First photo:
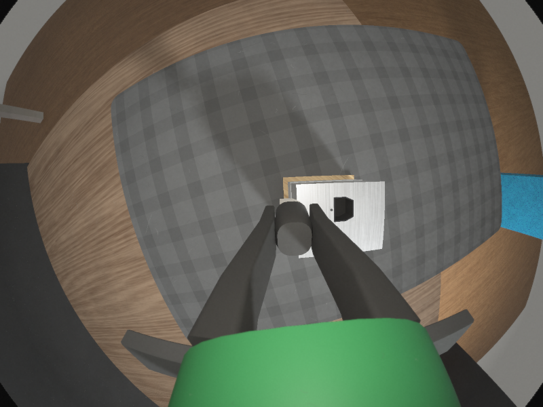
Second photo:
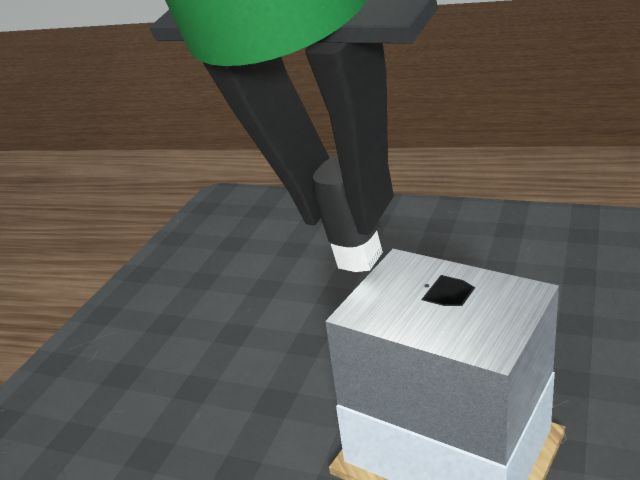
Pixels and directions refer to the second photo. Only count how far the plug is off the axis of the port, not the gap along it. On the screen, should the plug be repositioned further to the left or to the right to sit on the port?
It should be repositioned further to the right.
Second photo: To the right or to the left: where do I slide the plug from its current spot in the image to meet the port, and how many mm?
To the right, 35.5 mm
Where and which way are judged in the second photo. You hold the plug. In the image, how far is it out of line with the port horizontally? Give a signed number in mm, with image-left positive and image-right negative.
+35.5 mm
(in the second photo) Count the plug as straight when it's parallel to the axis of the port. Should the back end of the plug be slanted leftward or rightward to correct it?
It should be slanted rightward.
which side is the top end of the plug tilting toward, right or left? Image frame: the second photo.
left
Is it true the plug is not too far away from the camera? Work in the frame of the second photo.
No
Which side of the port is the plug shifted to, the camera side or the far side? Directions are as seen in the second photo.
The far side, 22.9 mm.
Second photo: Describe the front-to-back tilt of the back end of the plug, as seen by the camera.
Leaning toward the camera
